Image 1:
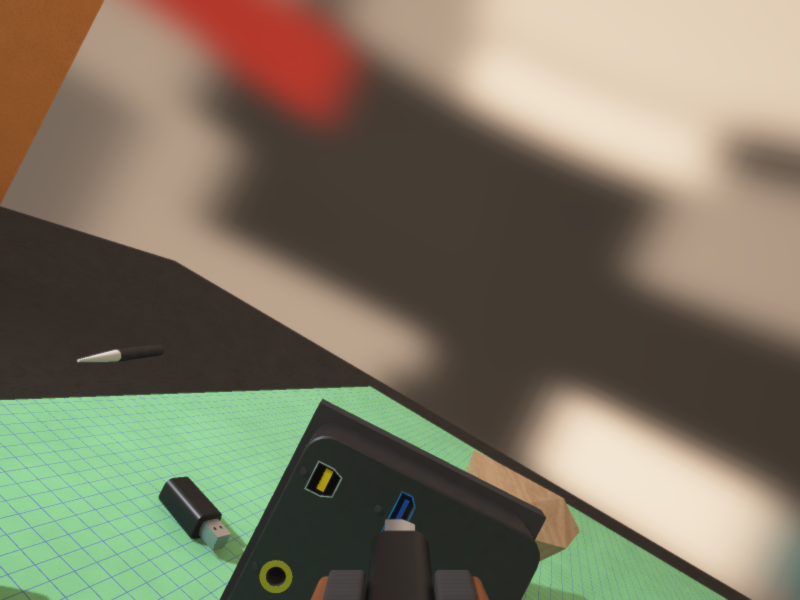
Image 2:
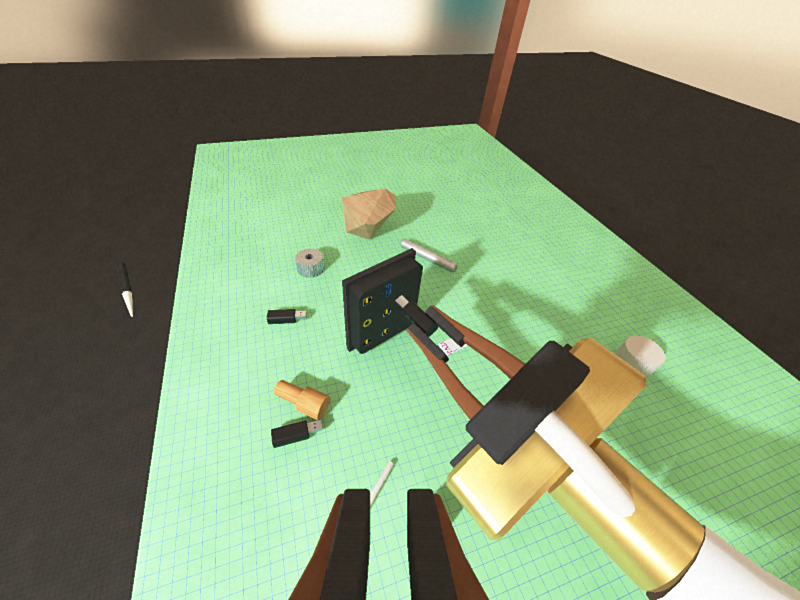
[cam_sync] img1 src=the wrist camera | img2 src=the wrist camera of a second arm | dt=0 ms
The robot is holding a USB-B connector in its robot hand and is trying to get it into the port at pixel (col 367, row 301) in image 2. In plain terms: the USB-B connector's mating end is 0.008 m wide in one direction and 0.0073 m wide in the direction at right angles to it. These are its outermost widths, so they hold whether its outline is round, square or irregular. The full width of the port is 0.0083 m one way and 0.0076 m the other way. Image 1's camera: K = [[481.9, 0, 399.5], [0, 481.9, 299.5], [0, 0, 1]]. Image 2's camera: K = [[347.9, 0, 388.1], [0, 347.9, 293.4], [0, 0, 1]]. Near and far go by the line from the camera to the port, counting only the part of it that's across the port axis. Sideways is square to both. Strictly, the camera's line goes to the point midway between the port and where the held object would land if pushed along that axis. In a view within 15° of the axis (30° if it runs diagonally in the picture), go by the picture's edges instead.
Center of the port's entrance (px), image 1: (324, 481)
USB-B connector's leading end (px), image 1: (400, 535)
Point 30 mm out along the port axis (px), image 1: (303, 531)
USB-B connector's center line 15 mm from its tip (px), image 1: (400, 568)
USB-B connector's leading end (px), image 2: (399, 299)
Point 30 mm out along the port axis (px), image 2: (388, 322)
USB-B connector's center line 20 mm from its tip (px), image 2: (414, 313)
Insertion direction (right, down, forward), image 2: [-0.61, -0.59, 0.53]
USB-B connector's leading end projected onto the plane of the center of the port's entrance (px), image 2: (387, 287)
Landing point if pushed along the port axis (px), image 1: (400, 505)
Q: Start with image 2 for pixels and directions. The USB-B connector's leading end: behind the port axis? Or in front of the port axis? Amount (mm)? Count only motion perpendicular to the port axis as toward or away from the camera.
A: Behind, 8.3 mm
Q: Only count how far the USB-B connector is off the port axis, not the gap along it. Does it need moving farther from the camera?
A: No.
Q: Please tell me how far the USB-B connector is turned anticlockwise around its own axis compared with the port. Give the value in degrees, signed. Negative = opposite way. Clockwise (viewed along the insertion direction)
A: 27
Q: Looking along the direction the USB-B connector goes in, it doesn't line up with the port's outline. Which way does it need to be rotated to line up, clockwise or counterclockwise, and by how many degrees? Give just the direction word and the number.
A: clockwise 27
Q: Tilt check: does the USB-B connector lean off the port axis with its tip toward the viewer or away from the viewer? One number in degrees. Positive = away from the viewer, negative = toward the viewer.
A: 0
